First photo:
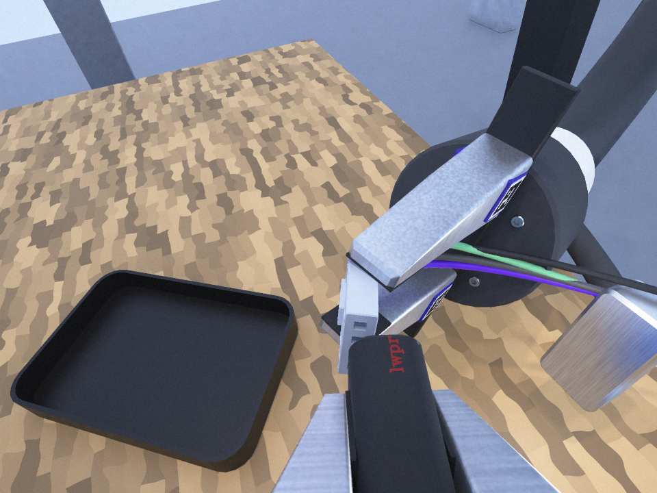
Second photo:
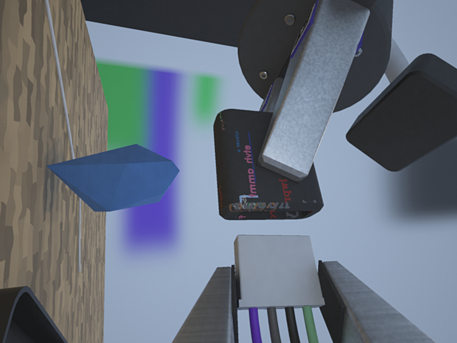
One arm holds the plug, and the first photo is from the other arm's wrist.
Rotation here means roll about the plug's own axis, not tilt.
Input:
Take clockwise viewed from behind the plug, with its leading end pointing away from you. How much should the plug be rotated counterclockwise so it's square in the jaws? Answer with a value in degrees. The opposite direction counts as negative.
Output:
11.4
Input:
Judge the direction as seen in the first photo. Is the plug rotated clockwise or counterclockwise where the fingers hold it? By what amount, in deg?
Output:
Counterclockwise, 11.4°
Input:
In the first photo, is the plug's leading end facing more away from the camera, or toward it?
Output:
Toward
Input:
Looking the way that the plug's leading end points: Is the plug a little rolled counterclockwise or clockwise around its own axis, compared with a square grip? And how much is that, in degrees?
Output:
Clockwise, 11.4°
